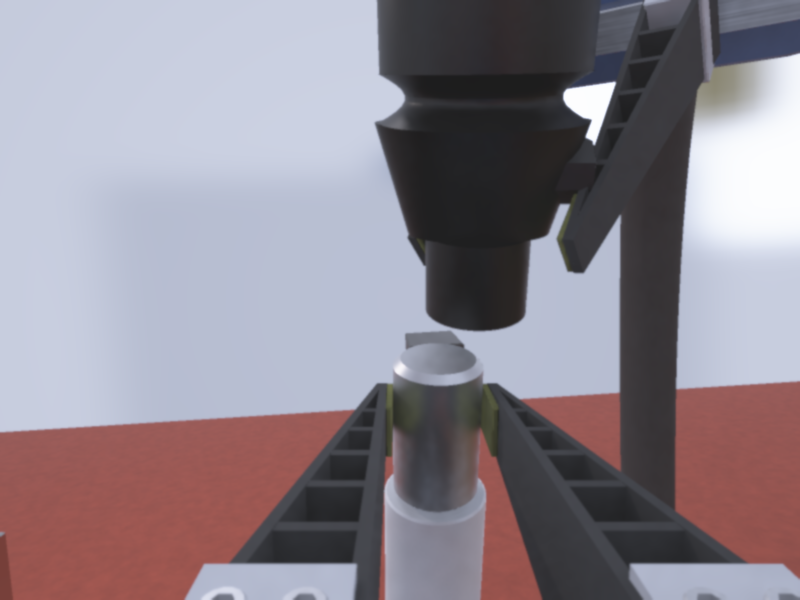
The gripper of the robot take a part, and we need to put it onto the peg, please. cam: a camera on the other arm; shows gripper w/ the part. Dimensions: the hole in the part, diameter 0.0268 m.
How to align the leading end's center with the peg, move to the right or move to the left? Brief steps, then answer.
Leading end at (475, 309), peg at (438, 358)
Gap along the axis ≈ 6.2 mm
Pushed straight on, it lands at (474, 328)
Its miss has a component of 34.9 px to the right
Scale that way ≈ 3.45 px/mm
Offset = 34.9 / 3.45 = 10.1 mm
Answer: left
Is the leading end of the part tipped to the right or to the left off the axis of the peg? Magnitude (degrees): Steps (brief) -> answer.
Leading end at (475, 309)
50 mm back along its center line: (481, 142)
If it were straight, that would be at (482, 140)
The difference has a component of 1.8 px to the left
At about 3.66 px/mm, that's 1.8 / 3.66 = 0.5 mm
Its tail end leans asin(0.5 / 50) = 1° that way, so its leading end points to the right
Answer: right, 1°
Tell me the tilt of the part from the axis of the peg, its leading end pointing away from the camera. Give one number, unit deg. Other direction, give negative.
+5
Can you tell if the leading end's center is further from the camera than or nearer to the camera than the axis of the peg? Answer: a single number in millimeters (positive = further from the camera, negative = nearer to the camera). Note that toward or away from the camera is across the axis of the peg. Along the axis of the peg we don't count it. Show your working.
Leading end at (475, 309), peg at (438, 358)
Gap along the axis ≈ 6.2 mm
Pushed straight on, it lands at (474, 328)
Its miss has a component of 30.7 px further from the camera
Scale that way ≈ 1.32 px/mm
Offset = 30.7 / 1.32 = 23.3 mm
Answer: +23.3
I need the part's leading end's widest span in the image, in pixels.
100 px
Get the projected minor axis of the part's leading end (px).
40 px
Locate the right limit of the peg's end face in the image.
(476, 359)
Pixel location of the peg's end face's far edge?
(439, 343)
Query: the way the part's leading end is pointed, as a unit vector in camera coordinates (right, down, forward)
[0.02, 0.92, 0.39]
